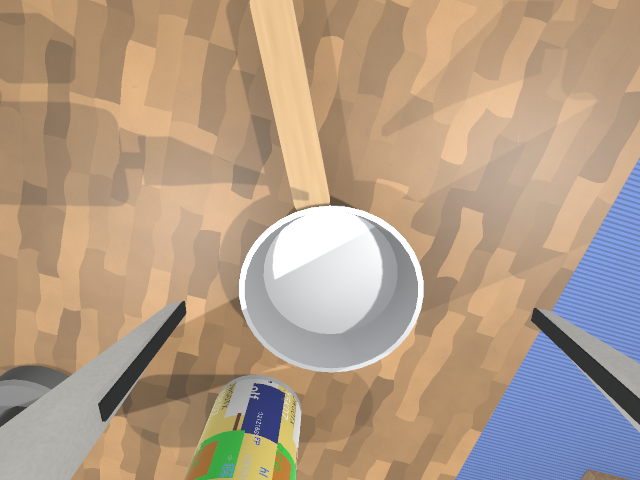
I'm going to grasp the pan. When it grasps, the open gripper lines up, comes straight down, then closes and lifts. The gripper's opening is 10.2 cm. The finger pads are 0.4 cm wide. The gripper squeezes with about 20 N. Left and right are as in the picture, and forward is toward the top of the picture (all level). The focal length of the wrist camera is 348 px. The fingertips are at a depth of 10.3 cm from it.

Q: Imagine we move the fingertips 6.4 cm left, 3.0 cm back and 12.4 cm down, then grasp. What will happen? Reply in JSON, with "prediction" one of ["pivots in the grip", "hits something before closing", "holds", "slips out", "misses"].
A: {"prediction": "pivots in the grip"}

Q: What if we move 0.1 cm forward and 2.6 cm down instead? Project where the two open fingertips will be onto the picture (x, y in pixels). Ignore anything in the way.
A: (212, 269) and (492, 275)

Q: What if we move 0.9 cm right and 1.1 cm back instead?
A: (218, 337) and (554, 345)
